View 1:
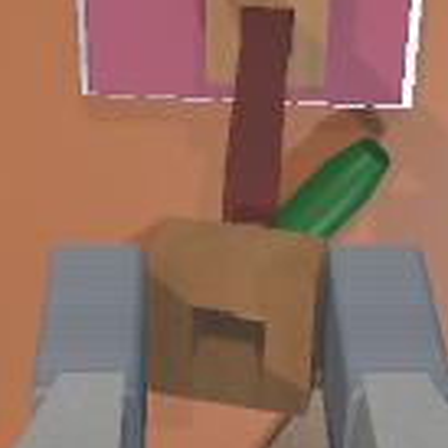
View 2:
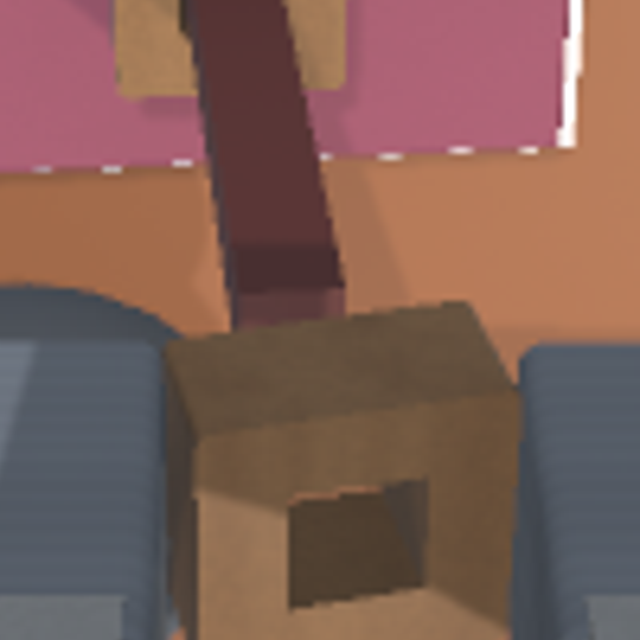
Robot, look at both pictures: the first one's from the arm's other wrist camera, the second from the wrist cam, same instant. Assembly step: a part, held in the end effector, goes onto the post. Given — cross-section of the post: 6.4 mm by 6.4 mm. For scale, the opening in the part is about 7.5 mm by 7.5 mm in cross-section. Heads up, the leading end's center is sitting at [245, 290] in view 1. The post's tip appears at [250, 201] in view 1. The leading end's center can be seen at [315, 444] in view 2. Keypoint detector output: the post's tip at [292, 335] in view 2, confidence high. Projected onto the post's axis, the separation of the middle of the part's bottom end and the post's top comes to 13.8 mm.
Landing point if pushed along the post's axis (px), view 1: [251, 218]
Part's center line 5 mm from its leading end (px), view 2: [339, 500]
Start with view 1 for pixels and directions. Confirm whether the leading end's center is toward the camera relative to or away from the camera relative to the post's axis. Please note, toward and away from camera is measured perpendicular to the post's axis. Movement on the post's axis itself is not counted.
Away
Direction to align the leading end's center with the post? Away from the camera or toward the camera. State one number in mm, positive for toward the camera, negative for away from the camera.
2.4
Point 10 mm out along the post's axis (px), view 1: [246, 251]
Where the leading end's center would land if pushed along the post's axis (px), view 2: [290, 302]
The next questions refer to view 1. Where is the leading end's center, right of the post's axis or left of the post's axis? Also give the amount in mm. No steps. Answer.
0.3 mm right
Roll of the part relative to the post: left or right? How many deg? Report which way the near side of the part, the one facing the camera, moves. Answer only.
0 degrees
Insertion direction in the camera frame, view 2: [-0.09, -0.54, 0.84]
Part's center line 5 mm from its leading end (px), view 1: [235, 318]
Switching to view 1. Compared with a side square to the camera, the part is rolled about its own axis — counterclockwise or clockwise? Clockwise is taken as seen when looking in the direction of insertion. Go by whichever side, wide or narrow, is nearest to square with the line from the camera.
Counterclockwise
